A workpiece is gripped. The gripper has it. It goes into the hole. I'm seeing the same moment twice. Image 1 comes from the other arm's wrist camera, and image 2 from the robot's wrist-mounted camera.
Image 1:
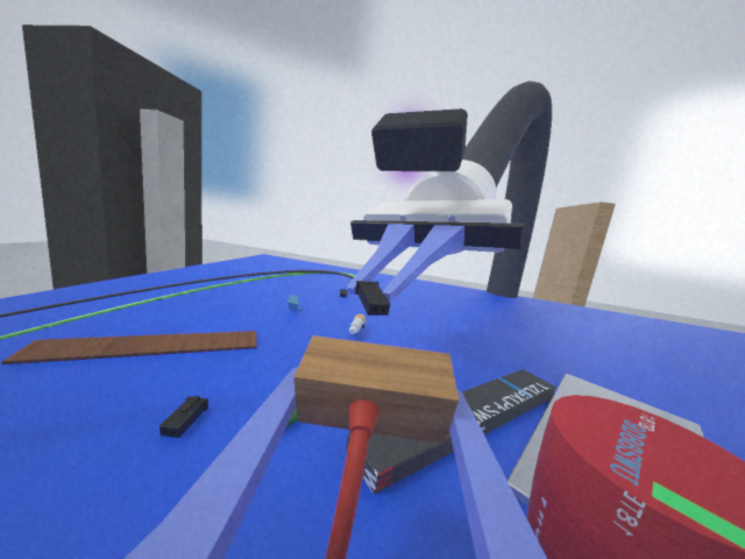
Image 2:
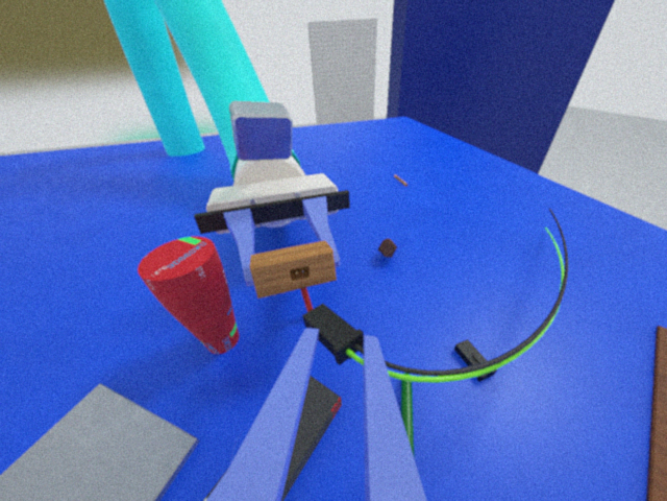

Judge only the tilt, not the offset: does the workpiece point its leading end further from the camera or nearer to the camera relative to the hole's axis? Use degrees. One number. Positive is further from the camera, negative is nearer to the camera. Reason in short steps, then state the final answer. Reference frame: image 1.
Leading end at [379, 309]
20 mm back along its center line: [367, 288]
If it were straight, that would be at [382, 286]
The difference has a component of 3.0 px further from the camera
At about 1.87 px/mm, that's 3.0 / 1.87 = 1.6 mm
Its back end leans asin(1.6 / 20) = 5° that way, so its leading end points nearer to the camera
Answer: -5
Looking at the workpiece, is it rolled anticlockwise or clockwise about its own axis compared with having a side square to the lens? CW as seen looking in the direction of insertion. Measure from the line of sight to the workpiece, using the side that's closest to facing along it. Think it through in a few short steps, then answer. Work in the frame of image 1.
Across its leading end, its midline runs from [368, 310] to [389, 309]
Square to the camera, that would run from [369, 315] to [389, 304]
So it's rolled about 34° anticlockwise
Answer: anticlockwise
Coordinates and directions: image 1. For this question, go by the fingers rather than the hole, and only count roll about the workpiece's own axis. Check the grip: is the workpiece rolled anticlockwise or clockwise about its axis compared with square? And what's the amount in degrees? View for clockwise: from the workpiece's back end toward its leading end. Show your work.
Across its leading end, its midline runs from [368, 310] to [389, 309]
Square in the fingers, that would run from [368, 312] to [390, 307]
So it's rolled about 16° anticlockwise
Answer: anticlockwise, 16°
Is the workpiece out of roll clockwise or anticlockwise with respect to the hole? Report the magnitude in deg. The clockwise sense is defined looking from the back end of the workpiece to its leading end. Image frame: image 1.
anticlockwise, 5°
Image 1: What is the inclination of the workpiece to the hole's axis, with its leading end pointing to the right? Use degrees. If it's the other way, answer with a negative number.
+21
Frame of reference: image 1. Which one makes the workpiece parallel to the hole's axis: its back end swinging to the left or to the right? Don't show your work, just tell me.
right
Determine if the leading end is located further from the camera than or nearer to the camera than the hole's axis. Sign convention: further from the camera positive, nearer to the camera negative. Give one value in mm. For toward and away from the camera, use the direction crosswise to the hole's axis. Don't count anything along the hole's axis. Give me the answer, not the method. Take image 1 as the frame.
+2.2
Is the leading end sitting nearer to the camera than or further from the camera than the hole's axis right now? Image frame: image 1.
further
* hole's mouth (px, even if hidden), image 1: [371, 362]
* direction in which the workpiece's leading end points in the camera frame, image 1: [0.26, 0.41, -0.87]
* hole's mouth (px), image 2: [300, 273]
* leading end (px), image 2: [313, 314]
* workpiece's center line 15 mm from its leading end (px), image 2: [339, 337]
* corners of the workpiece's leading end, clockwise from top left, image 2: [301, 315], [322, 302], [324, 313], [304, 326]
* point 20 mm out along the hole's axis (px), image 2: [307, 293]
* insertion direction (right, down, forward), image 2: [-0.27, -0.33, 0.91]
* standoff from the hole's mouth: 31.6 mm
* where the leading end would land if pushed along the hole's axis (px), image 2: [300, 277]
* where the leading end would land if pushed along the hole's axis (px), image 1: [370, 368]
